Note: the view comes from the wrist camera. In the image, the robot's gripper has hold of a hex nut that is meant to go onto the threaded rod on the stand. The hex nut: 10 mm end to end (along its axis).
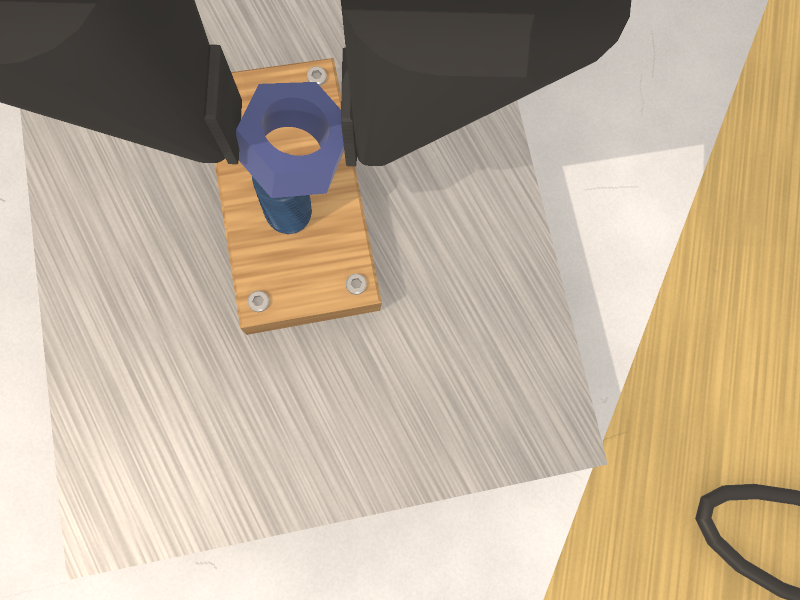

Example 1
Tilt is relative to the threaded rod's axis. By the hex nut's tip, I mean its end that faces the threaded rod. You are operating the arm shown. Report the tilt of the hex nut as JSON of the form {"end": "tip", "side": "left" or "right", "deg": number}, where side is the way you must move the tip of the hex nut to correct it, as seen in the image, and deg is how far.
{"end": "tip", "side": "right", "deg": 11}

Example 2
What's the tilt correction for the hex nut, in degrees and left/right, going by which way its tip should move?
11° right

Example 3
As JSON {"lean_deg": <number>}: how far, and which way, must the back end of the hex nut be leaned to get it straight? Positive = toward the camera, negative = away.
{"lean_deg": 5}

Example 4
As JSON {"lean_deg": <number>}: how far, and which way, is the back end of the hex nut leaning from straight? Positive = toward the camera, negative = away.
{"lean_deg": -5}

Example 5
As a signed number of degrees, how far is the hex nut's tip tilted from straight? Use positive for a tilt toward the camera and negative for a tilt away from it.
+5°

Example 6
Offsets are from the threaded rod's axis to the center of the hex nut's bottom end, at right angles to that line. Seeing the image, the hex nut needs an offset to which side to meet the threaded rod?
The left

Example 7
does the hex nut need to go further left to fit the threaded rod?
yes

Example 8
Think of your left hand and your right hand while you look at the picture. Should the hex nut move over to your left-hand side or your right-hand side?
It should move over to the left-hand side.
